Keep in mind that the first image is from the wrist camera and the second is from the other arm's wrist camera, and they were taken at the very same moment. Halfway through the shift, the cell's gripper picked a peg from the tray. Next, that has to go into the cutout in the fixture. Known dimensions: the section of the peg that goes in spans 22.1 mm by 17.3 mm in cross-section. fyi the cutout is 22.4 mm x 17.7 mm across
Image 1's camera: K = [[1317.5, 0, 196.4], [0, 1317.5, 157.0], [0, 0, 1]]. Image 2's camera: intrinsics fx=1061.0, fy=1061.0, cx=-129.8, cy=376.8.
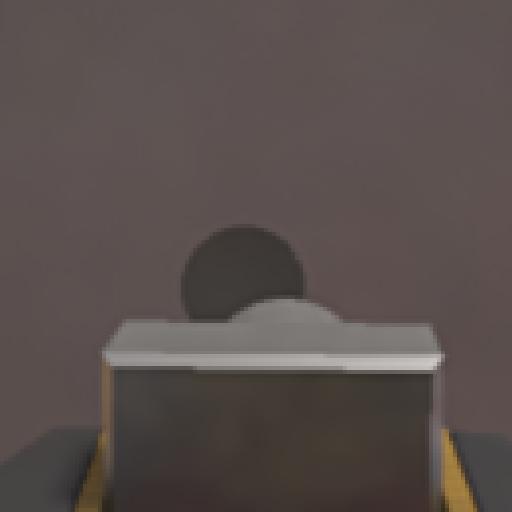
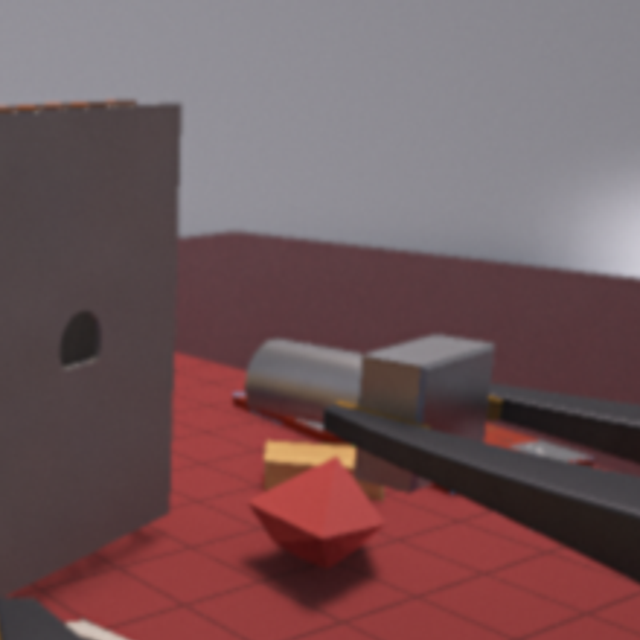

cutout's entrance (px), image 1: (243, 288)
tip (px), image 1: (286, 383)
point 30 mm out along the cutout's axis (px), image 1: (261, 323)
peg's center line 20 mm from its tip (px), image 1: (281, 427)
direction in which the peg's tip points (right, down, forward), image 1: [0.09, -0.08, 0.99]
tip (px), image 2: (270, 379)
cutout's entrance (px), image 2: (81, 345)
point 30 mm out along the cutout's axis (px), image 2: (163, 358)
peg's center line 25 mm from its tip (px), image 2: (354, 396)
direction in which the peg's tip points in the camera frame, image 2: [-0.55, -0.18, 0.81]
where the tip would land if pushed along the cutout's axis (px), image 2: (80, 347)
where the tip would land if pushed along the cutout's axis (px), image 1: (240, 291)
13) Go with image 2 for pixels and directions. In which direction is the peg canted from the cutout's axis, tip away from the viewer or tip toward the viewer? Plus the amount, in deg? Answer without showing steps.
away, 8.6 degrees
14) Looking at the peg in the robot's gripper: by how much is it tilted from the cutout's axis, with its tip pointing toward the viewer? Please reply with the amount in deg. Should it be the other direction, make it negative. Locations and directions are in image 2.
-8.6
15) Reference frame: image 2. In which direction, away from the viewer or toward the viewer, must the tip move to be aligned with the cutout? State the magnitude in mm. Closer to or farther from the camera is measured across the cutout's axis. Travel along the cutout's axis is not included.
0 mm
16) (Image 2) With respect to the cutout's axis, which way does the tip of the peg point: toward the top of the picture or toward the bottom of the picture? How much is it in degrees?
up, 2.3 degrees
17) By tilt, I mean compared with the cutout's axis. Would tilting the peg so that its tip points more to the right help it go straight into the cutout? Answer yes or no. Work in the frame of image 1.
no
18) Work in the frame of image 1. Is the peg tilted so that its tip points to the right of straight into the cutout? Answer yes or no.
yes
